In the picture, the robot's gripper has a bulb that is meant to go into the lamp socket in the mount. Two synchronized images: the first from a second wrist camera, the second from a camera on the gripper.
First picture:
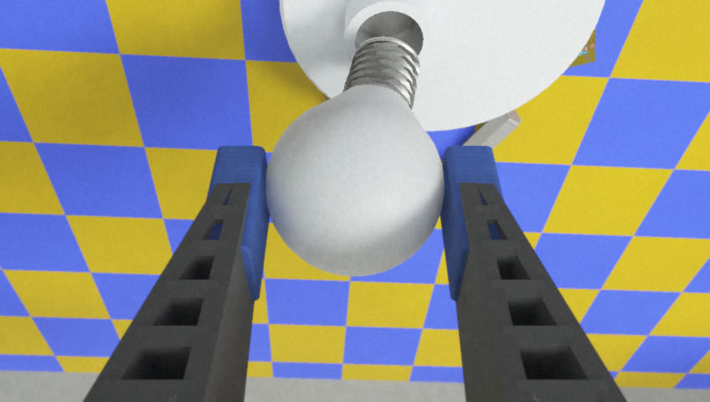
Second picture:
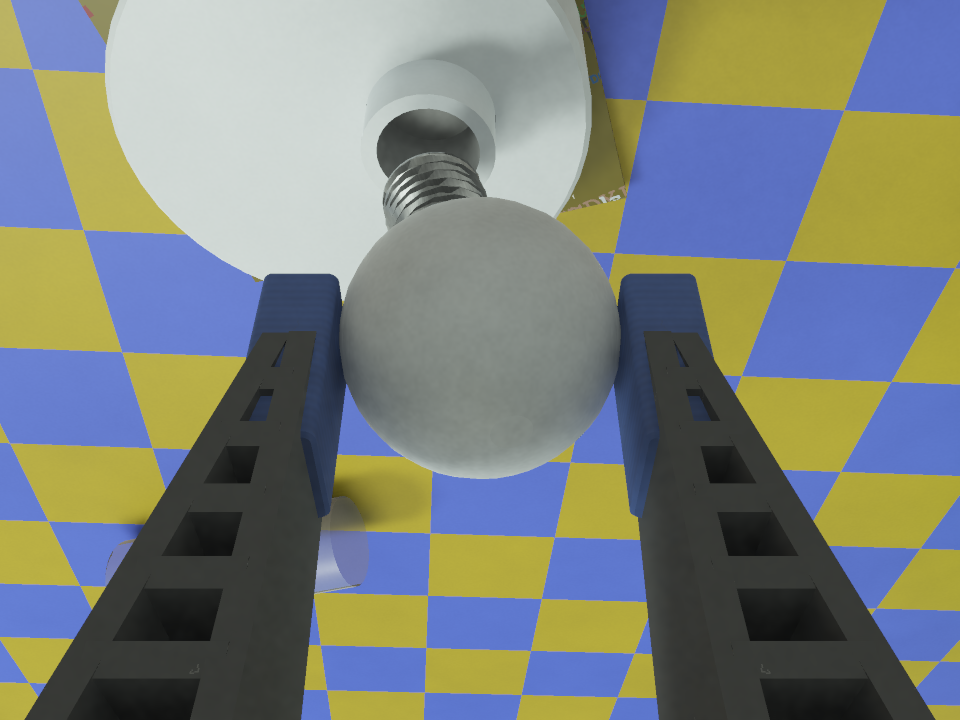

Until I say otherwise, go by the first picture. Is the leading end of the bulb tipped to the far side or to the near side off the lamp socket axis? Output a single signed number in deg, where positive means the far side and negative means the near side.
-7
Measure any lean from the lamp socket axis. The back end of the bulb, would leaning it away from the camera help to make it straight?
No
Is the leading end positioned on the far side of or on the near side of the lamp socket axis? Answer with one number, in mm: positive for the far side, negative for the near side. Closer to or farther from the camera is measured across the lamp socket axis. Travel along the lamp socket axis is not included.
-1.1
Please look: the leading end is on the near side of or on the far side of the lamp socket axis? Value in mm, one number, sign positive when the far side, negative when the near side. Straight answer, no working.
-1.1
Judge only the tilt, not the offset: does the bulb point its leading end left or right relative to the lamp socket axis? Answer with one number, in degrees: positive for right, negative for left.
12
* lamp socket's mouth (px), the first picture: (389, 42)
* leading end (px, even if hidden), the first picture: (387, 62)
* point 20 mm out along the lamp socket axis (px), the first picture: (392, 89)
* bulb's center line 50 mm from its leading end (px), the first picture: (343, 231)
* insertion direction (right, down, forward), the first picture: [0.00, -0.73, 0.68]
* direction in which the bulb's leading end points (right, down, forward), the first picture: [0.20, -0.80, 0.56]
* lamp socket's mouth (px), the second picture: (428, 153)
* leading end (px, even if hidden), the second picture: (431, 196)
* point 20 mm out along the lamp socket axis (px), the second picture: (423, 228)
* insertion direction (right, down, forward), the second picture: [0.00, -0.73, 0.68]
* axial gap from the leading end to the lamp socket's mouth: 10.4 mm
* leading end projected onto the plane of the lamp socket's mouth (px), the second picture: (433, 158)
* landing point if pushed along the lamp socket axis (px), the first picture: (385, 38)
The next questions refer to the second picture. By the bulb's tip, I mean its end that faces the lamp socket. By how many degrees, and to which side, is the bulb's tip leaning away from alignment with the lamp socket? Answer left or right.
11 degrees, left
